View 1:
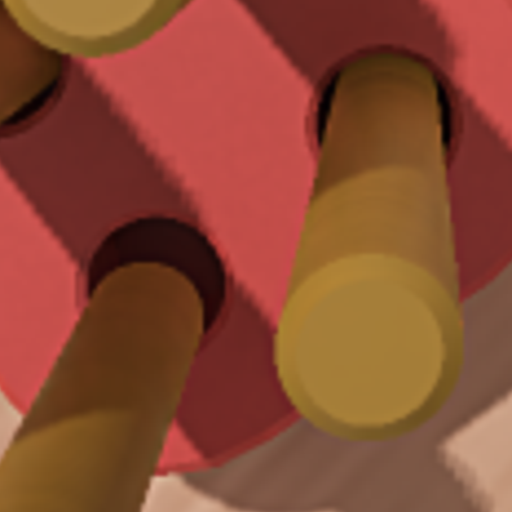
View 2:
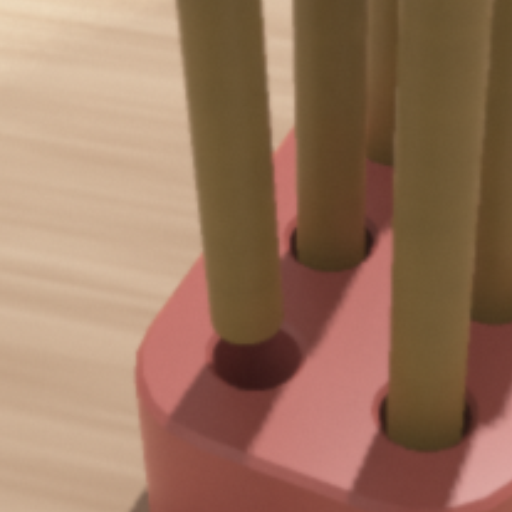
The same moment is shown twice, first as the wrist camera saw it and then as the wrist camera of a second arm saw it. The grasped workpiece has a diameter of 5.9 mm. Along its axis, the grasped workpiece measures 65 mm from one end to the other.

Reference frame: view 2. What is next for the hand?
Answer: Move the grasped workpiece 1 mm right. Then slide it straight in.
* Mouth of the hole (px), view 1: (154, 287)
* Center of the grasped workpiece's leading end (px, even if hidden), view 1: (146, 316)
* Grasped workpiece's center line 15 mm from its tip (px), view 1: (109, 399)
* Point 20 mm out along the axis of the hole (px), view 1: (106, 381)
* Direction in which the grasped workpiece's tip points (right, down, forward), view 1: [-0.11, -0.07, 0.99]
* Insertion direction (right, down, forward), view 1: [-0.10, -0.04, 0.99]
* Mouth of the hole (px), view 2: (256, 352)
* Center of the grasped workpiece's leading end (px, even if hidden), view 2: (247, 322)
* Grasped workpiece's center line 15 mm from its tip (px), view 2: (235, 186)
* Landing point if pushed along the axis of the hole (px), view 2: (249, 355)
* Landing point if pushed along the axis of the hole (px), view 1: (154, 299)

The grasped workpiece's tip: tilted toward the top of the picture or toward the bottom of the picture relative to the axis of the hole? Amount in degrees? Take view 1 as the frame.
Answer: 1.7° up
